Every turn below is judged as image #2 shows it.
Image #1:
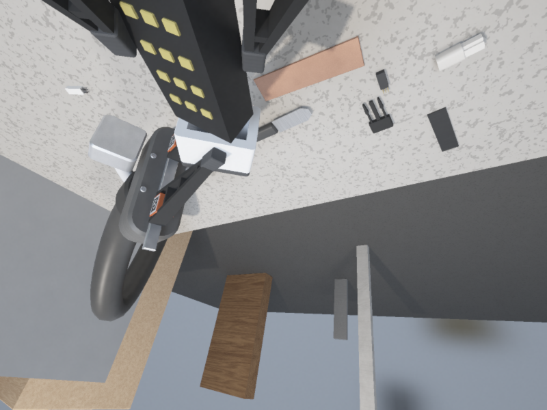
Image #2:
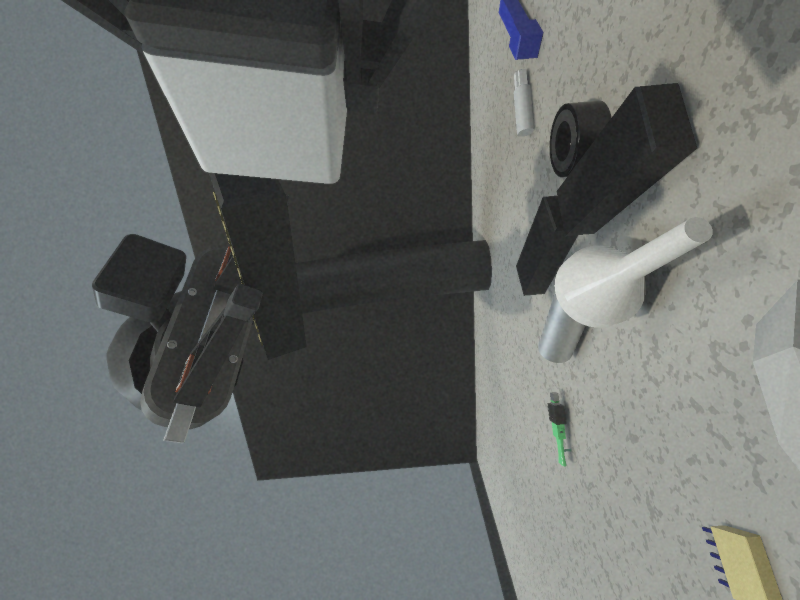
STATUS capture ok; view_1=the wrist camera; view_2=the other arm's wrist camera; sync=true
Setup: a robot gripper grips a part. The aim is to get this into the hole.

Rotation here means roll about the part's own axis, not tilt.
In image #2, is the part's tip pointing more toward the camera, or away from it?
toward

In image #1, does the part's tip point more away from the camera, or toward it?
away

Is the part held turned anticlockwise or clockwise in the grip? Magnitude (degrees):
anticlockwise, 29°
